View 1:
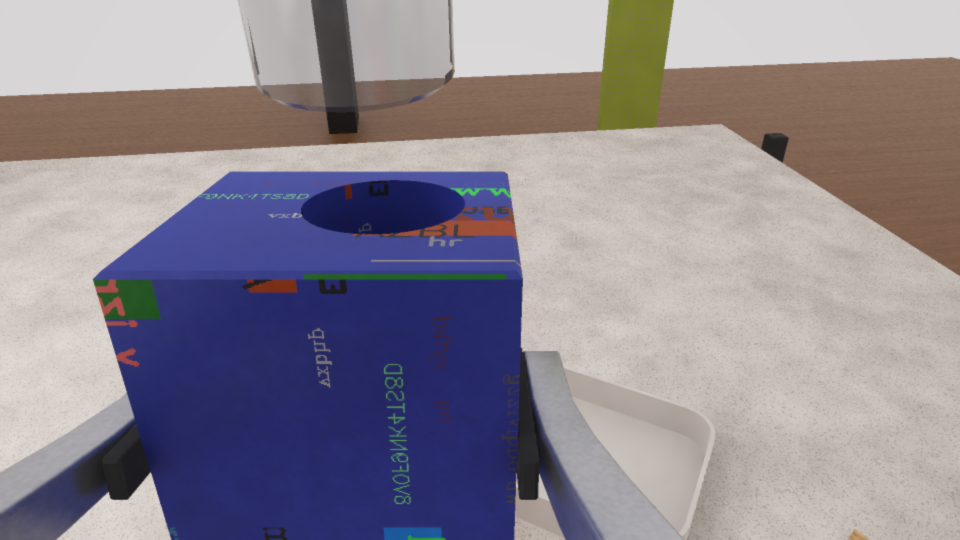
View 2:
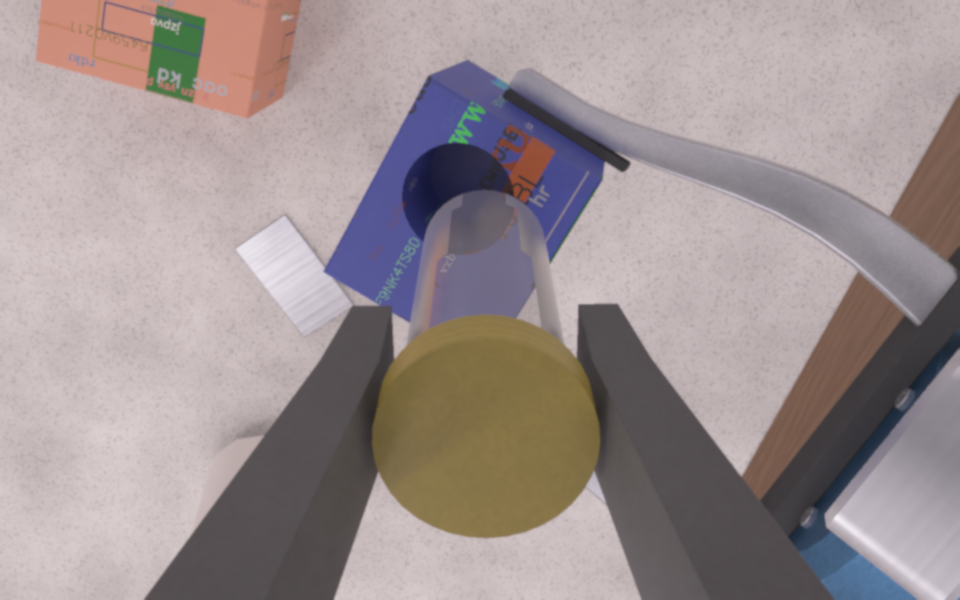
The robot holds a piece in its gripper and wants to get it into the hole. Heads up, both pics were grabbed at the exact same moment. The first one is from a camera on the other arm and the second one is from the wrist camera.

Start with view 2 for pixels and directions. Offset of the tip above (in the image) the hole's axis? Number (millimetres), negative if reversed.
-5
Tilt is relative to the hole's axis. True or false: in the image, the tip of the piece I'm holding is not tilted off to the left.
False
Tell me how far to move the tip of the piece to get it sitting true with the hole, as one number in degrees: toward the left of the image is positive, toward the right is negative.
-8°
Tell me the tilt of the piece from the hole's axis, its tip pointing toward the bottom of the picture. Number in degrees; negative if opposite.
-5
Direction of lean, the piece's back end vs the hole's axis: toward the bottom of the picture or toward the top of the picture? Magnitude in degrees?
Down, 5°
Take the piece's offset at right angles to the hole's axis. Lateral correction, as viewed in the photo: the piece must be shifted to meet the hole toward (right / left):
Left
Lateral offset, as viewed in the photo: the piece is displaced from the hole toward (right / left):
Right
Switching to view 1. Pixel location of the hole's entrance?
[384, 204]
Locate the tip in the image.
[358, 81]
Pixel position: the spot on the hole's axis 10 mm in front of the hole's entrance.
[379, 136]
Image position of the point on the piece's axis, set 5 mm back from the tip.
[352, 38]
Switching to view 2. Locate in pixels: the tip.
[484, 247]
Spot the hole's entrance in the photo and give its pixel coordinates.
[457, 199]
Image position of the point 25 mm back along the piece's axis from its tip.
[484, 296]
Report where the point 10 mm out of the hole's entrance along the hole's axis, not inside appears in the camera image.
[449, 209]
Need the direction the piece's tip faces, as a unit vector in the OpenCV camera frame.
[0.00, -0.38, 0.93]
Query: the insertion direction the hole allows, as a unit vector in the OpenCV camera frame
[0.14, -0.29, 0.95]
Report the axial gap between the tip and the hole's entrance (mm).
19 mm
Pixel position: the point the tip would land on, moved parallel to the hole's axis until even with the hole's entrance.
[496, 225]
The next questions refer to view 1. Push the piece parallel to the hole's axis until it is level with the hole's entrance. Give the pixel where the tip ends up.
[370, 228]
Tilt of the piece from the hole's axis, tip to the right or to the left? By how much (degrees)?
Right, 2°
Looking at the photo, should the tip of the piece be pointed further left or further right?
It should be pointed further left.
